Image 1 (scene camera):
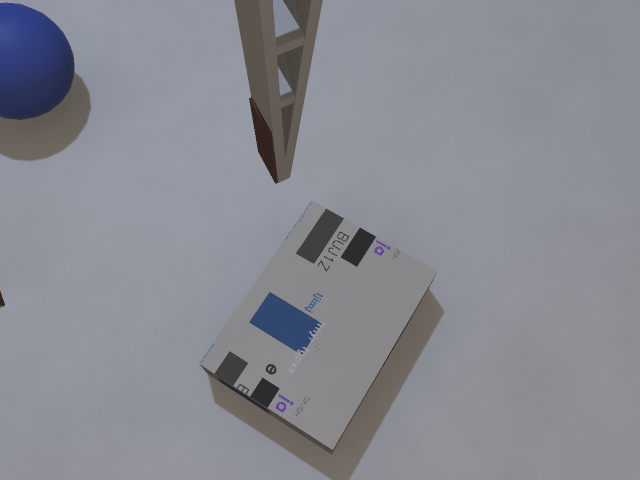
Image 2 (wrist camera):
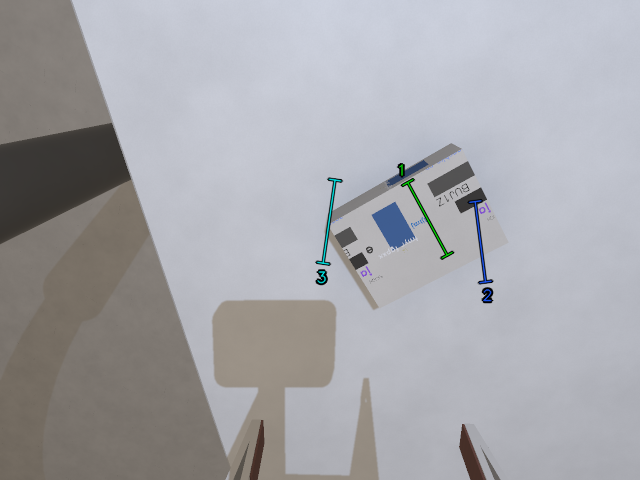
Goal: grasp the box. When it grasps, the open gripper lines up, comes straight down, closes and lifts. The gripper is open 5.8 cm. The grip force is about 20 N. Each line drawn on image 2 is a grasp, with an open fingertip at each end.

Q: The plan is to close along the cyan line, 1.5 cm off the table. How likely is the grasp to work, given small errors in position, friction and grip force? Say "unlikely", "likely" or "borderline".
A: unlikely
